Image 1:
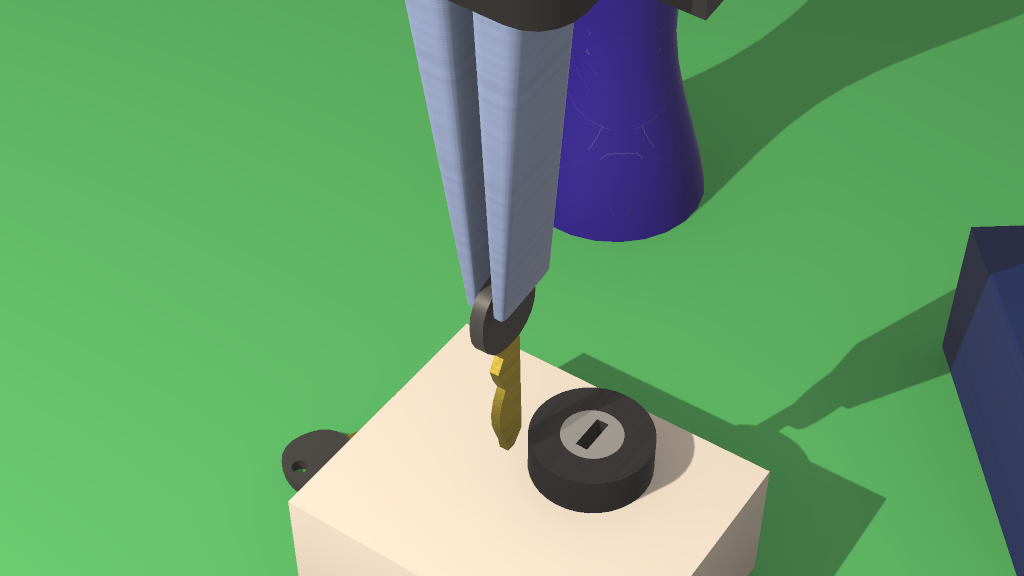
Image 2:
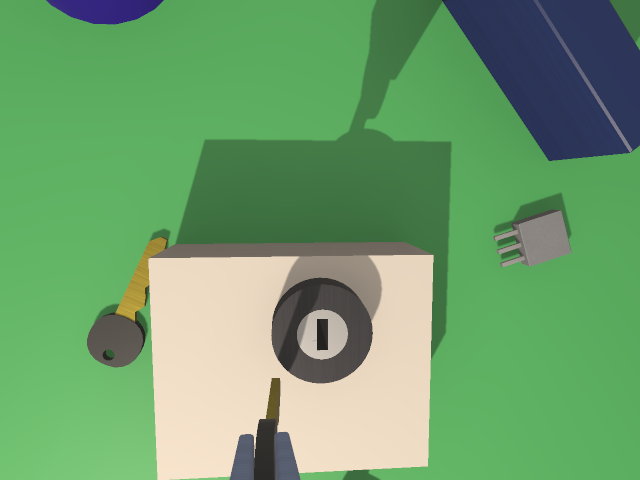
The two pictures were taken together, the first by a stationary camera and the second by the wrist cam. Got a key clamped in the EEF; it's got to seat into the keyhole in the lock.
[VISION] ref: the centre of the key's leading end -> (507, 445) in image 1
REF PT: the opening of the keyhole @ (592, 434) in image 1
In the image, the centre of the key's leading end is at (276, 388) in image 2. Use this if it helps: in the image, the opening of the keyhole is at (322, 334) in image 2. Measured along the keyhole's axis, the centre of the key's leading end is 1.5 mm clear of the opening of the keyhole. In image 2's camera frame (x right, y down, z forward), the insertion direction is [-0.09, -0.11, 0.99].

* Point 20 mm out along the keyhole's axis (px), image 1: (595, 370)
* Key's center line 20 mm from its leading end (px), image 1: (505, 378)
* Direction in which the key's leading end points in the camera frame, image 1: [0.02, 0.75, 0.67]
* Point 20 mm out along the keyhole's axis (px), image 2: (329, 360)
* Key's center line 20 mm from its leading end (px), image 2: (272, 422)
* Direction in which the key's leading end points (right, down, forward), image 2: [-0.06, -0.10, 0.99]
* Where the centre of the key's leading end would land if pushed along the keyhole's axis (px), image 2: (276, 385)
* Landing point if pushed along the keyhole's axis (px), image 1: (507, 449)
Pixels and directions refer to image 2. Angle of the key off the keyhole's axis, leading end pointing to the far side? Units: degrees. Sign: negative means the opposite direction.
1
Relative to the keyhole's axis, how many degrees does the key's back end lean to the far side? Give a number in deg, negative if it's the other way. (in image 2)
-1
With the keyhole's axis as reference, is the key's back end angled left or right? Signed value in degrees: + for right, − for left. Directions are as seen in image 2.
-2
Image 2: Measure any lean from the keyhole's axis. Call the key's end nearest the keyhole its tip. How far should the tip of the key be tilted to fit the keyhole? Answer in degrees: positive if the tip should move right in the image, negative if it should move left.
-2°
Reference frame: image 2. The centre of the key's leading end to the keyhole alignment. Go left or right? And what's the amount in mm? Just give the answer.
13.8 mm right
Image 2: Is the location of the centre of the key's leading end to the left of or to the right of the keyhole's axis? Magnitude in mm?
13.8 mm left
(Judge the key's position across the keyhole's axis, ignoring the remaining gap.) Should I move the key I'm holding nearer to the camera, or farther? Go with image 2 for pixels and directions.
I should move it nearer.
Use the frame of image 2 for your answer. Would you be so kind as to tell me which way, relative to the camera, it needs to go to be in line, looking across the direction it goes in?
Toward the camera
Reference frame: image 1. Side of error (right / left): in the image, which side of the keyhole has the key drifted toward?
Left
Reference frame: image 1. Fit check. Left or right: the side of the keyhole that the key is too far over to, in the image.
Left
